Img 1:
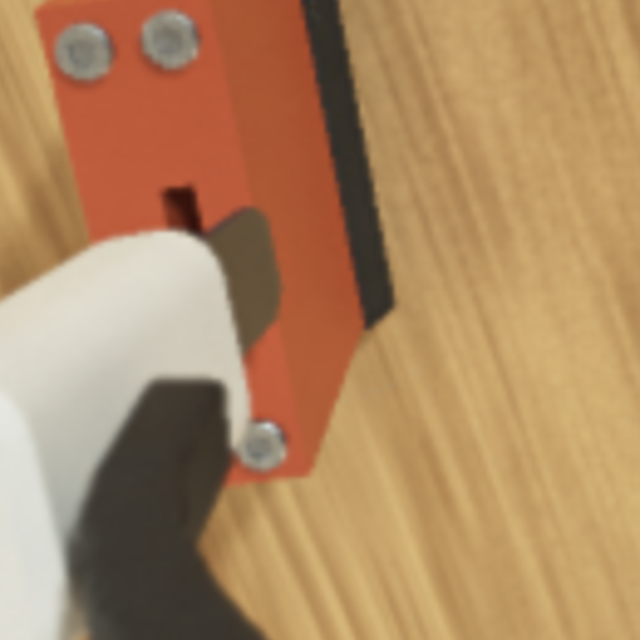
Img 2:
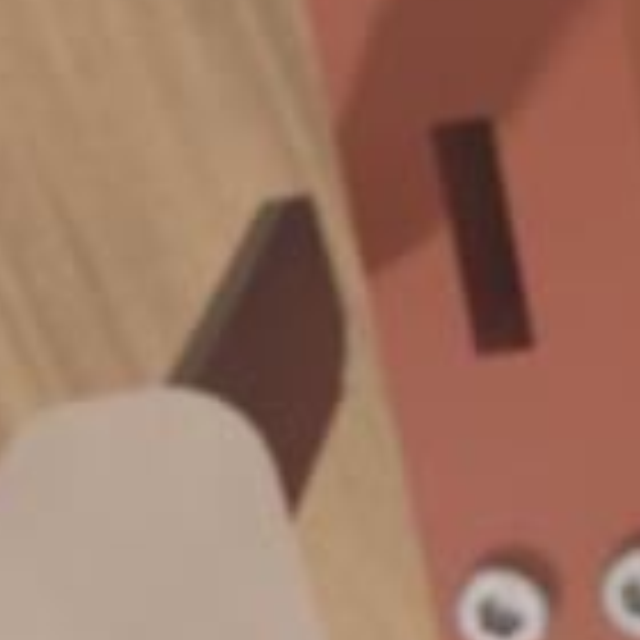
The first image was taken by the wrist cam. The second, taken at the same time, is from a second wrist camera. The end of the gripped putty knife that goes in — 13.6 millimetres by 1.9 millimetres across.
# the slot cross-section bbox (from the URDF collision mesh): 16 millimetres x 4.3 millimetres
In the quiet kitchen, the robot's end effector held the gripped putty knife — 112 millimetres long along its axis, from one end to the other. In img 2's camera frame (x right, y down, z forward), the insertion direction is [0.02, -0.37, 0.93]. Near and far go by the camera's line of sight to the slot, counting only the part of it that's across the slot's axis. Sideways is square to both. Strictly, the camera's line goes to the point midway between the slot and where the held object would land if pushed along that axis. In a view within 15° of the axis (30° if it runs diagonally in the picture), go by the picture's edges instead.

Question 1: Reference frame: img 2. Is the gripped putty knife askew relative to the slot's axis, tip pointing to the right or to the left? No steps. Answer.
Left

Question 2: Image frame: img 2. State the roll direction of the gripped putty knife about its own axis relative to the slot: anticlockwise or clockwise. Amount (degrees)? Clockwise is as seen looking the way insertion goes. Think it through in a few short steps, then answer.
Across its tip, its midline runs from [316, 258] to [330, 255]
Matched to the slot, that would run from [316, 257] to [330, 255]
So it's rolled about 2° anticlockwise
So: 2 degrees anticlockwise

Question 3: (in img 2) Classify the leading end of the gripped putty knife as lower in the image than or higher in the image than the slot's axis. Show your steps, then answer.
Tip at [323, 256], slot at [483, 238]
Gap along the axis ≈ 2.9 mm
Pushed straight in, it lands at [331, 248]
Its miss has a component of 10.5 px toward the bottom of the picture
Scale that way ≈ 14.76 px/mm
Offset = 10.5 / 14.76 = 0.7 mm
So: Lower

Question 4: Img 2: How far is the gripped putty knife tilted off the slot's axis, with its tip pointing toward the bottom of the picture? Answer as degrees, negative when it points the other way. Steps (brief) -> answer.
Tip at [323, 256]
50 mm back along its center line: [180, 565]
If it were straight, that would be at [143, 445]
The difference has a component of 123.2 px toward the bottom of the picture
At about 18.09 px/mm, that's 123.2 / 18.09 = 6.8 mm
Its rear end leans asin(6.8 / 50) = 8° that way, so its tip points toward the top of the picture
So: -8

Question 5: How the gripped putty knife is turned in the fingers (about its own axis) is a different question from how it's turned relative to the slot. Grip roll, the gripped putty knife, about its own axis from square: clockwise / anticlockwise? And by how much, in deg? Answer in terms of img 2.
10 degrees anticlockwise
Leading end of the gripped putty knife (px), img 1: [271, 252]
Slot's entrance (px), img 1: [190, 250]
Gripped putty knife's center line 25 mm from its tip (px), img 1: [225, 292]
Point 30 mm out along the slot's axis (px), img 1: [134, 335]
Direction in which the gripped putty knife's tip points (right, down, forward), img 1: [0.05, -0.24, 0.97]
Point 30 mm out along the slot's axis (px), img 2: [408, 337]
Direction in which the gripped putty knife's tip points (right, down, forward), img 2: [0.00, -0.49, 0.87]
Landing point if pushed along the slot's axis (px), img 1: [275, 245]

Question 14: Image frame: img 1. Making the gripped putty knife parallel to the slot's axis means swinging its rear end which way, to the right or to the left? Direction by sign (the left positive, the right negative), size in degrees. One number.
-5

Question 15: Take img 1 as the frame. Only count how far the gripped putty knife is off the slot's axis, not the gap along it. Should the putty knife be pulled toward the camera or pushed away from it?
pushed
